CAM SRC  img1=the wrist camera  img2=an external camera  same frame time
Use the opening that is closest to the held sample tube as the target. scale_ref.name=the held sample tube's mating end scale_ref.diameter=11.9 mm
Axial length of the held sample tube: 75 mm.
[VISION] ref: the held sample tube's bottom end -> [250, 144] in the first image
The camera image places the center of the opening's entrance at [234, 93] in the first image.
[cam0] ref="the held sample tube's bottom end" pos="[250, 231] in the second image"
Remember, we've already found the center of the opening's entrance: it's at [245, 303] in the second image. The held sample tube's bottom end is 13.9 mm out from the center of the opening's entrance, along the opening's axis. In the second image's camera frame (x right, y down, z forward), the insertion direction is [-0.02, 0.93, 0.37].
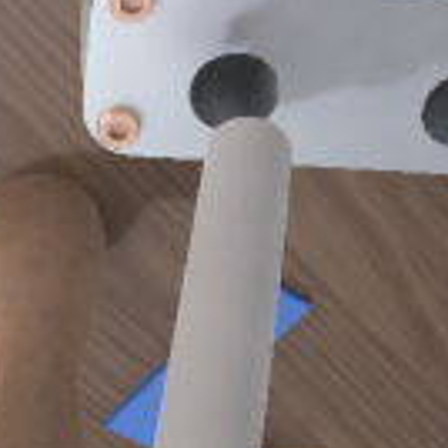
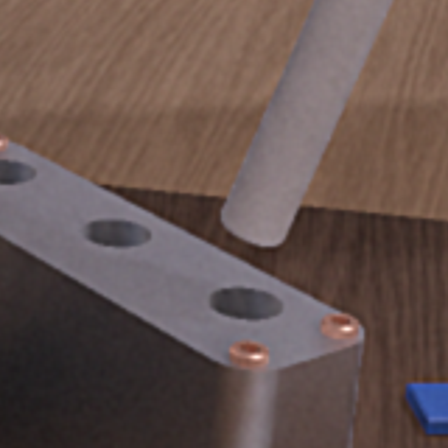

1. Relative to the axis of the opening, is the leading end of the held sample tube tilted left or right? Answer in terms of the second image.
Left
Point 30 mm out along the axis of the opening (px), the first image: [262, 213]
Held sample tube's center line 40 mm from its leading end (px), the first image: [216, 388]
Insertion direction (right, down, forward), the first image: [-0.03, -0.58, 0.81]
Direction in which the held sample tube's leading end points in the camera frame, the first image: [0.18, -0.74, 0.65]
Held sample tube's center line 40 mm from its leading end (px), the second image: [340, 28]
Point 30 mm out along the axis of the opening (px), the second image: [259, 146]
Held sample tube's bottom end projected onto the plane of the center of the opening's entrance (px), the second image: [243, 302]
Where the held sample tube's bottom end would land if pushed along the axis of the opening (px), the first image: [238, 94]

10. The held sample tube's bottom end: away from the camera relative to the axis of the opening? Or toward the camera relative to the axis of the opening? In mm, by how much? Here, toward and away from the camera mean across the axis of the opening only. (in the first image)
Away, 0.3 mm

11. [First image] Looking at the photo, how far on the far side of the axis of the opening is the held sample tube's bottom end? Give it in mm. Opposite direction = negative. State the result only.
0.3

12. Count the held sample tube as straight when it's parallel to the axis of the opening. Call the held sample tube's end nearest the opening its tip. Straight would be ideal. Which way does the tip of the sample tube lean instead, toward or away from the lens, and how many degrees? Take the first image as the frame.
Toward the lens, 9°

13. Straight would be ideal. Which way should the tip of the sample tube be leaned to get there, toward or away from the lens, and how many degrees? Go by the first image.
Away from the lens, 9°
